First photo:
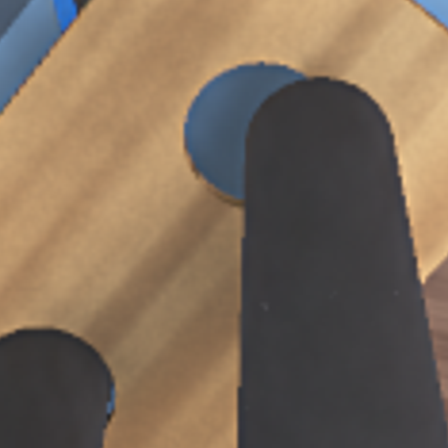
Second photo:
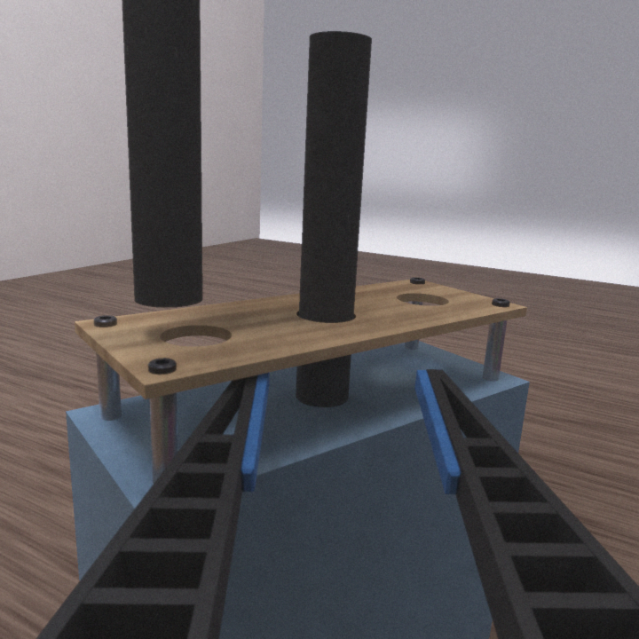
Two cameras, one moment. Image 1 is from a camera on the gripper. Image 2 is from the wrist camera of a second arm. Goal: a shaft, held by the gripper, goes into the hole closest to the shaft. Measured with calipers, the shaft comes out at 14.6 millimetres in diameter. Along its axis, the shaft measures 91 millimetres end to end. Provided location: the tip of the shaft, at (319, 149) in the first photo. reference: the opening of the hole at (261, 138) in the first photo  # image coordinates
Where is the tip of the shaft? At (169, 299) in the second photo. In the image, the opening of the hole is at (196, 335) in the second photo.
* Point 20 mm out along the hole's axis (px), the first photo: (261, 208)
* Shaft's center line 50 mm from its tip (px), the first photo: (337, 369)
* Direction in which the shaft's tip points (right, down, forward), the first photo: [-0.01, -0.43, 0.90]
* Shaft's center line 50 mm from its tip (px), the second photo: (163, 53)
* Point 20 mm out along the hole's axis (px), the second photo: (195, 247)
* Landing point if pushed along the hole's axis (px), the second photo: (170, 334)
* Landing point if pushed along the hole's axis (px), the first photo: (317, 122)

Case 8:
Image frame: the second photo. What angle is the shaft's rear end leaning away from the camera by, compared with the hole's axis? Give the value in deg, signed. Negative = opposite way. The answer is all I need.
0

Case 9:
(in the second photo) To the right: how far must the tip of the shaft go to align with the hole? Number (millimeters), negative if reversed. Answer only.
6

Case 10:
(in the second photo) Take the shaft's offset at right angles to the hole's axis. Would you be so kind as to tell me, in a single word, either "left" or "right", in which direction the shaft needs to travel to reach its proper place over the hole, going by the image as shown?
right
